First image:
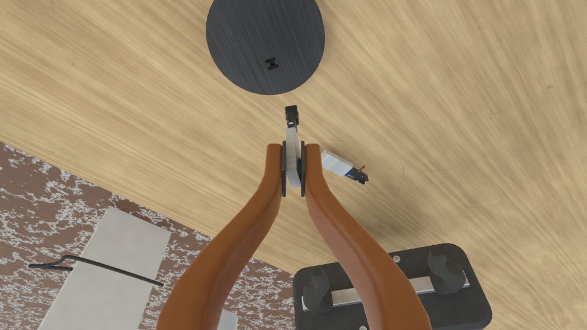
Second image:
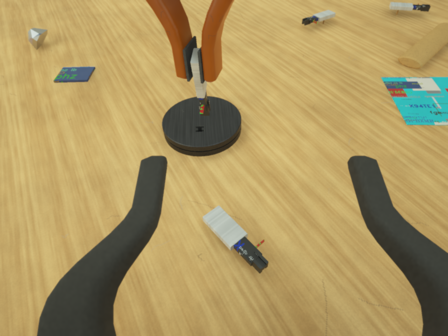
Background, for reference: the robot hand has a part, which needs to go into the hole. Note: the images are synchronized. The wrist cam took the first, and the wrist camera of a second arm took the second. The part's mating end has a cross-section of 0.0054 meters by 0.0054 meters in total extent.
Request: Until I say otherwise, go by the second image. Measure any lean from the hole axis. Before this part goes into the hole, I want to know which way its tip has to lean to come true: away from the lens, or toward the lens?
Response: Toward the lens
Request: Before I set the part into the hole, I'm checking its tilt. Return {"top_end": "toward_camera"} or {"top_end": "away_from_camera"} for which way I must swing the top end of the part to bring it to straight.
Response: {"top_end": "away_from_camera"}
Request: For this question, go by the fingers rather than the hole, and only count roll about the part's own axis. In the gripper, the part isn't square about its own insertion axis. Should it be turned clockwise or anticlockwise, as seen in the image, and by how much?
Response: clockwise, 10.7°
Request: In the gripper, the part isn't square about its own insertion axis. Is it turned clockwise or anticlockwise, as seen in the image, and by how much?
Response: anticlockwise, 10.7°
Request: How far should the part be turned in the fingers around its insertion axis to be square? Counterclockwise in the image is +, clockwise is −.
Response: -10.7°
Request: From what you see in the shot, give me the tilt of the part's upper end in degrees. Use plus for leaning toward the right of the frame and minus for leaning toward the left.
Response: -2.5°
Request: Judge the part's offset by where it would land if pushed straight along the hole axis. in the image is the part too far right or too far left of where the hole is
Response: too far right
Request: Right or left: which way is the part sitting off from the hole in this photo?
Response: right
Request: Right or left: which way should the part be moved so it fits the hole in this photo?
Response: left
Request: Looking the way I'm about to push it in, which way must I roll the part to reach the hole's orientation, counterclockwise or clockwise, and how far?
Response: Counterclockwise, 9.7°.
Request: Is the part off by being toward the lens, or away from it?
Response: Toward the lens, 14.8 mm.
